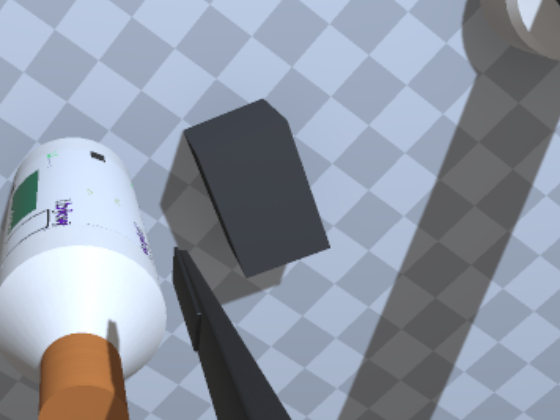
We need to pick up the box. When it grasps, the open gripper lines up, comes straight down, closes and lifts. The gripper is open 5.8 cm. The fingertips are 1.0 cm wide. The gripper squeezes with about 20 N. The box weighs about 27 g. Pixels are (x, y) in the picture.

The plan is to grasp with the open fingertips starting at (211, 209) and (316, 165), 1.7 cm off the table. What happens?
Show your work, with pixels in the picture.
Way in: clear.
The fingers overlap it by 1.4 cm from their tips.
Width at the pads: 4.4 cm
Once gripped, the pads press on it head-on.
Weight: about 27 g
Center of mass: (254, 187), 0.2 cm horizontally from the middle of where it's gripped
The pads can hold that.
Answer: It's held firmly, and lifts cleanly.
